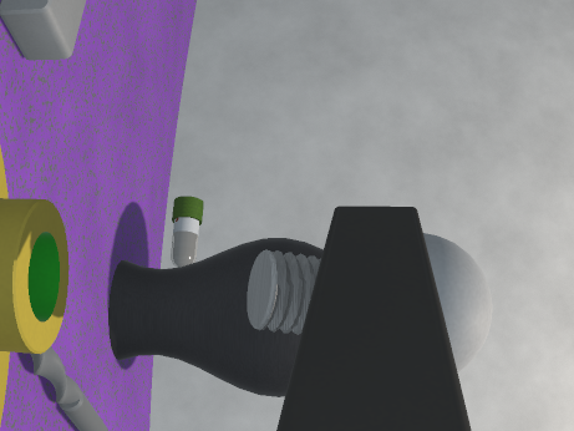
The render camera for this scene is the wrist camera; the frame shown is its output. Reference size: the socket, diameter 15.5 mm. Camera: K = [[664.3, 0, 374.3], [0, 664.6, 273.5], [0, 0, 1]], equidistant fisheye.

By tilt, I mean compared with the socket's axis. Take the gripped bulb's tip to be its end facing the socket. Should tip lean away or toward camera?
away
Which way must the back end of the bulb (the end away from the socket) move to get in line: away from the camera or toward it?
Toward it
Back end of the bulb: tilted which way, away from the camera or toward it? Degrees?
Away from the camera, 21°
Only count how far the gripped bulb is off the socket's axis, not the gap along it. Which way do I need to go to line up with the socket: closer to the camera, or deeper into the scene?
Closer to the camera.
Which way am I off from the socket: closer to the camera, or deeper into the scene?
Deeper into the scene.
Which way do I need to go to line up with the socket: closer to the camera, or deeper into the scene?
Closer to the camera.
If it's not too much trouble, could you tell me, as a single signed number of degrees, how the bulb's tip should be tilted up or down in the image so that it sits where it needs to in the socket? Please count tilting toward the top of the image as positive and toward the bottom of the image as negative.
-5°
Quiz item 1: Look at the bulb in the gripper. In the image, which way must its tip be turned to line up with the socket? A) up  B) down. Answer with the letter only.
B
